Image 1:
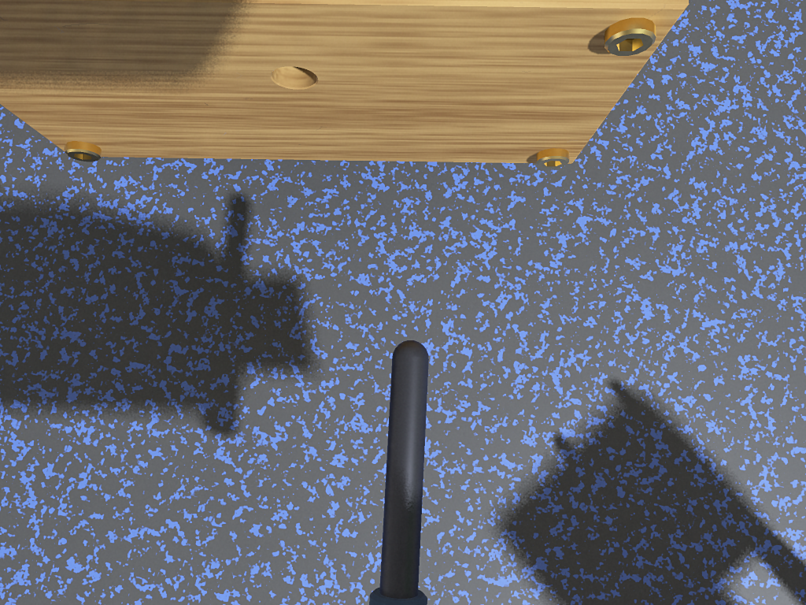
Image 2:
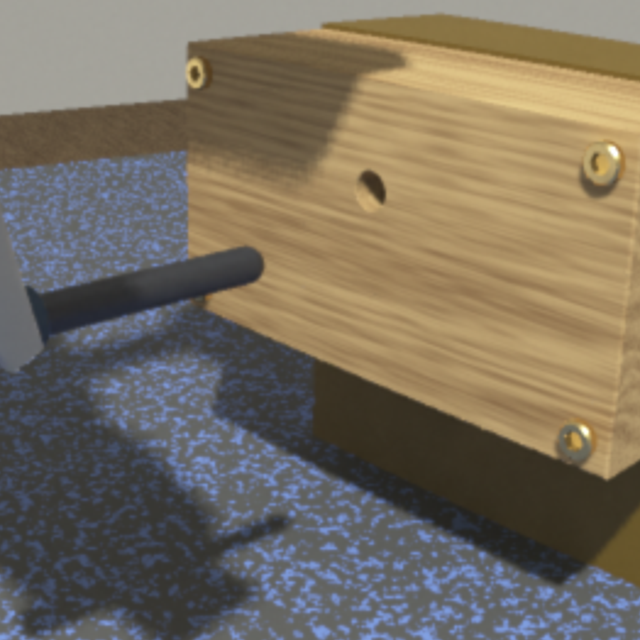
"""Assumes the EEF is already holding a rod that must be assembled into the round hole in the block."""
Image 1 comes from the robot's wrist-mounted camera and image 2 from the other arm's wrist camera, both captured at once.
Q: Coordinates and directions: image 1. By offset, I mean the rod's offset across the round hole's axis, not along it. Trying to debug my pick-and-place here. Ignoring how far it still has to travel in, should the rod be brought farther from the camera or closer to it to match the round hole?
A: Farther

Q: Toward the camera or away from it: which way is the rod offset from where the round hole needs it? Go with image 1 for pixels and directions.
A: Toward

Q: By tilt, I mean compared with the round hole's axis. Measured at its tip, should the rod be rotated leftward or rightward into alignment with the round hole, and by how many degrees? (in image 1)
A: Leftward, 2°

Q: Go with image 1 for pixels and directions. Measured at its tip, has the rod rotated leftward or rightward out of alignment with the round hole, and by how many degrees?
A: Rightward, 2°

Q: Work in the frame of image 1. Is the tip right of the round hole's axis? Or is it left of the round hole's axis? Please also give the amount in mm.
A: Right, 18.5 mm

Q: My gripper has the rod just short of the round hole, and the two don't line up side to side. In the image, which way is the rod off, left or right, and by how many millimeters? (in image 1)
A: Right, 18.5 mm
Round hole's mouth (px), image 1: [294, 78]
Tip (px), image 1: [411, 340]
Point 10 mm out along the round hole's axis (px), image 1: [291, 140]
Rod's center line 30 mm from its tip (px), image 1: [400, 557]
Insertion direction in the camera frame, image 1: [0.01, -0.99, 0.15]
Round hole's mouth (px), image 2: [370, 191]
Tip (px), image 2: [260, 261]
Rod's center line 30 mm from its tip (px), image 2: [69, 308]
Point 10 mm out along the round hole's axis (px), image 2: [327, 200]
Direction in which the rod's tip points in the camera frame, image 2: [0.69, -0.18, 0.70]
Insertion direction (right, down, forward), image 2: [0.66, -0.19, 0.73]
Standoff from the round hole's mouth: 40.4 mm
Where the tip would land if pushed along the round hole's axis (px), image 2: [452, 210]
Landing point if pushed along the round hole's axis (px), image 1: [414, 78]
